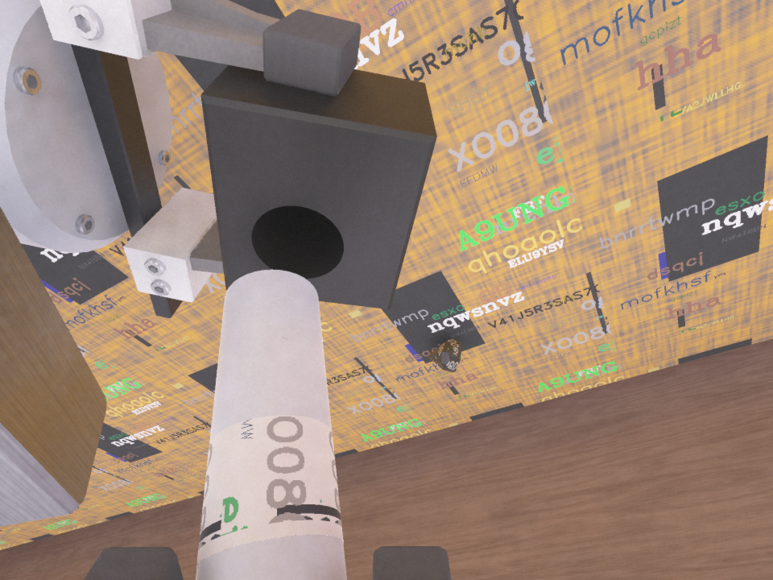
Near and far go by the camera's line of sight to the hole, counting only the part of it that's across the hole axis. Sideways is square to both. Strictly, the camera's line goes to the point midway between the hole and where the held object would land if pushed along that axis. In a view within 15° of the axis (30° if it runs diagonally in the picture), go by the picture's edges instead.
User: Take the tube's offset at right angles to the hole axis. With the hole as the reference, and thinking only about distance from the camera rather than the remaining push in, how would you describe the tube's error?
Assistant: Further from the camera than the target

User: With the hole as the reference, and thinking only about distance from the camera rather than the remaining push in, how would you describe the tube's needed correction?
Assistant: Closer to the camera

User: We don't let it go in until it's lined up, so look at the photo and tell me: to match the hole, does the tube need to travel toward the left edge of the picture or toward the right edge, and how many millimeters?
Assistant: Toward the right edge, 2 mm

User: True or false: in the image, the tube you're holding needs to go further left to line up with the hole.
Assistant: False

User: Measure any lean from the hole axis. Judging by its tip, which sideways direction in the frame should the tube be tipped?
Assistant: Right

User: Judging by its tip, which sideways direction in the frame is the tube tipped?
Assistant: Left

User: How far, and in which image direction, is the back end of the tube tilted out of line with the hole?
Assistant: 11° to the right
